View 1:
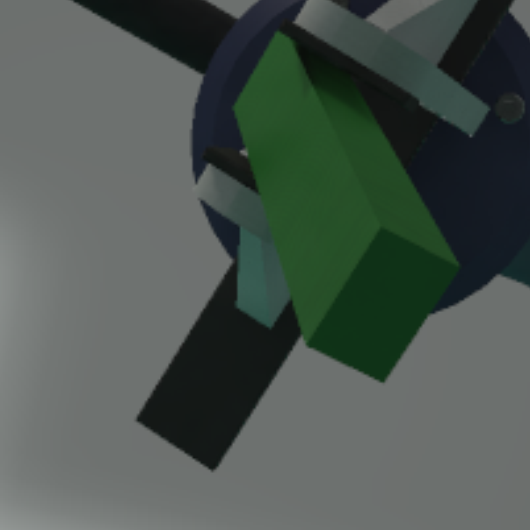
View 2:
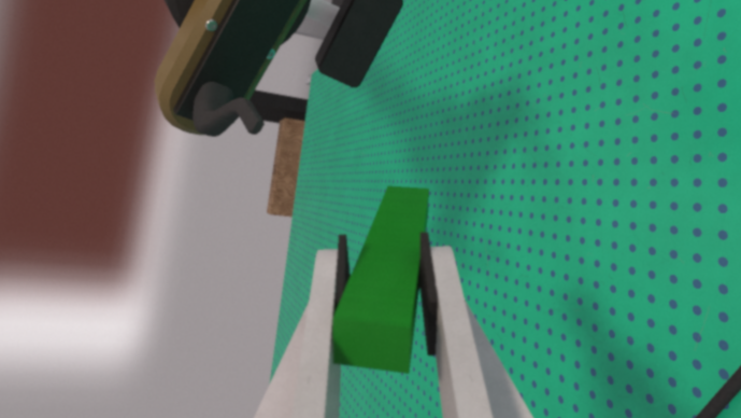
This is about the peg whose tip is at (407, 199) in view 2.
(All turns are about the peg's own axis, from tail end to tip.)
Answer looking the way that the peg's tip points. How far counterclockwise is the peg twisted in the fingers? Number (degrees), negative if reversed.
-3
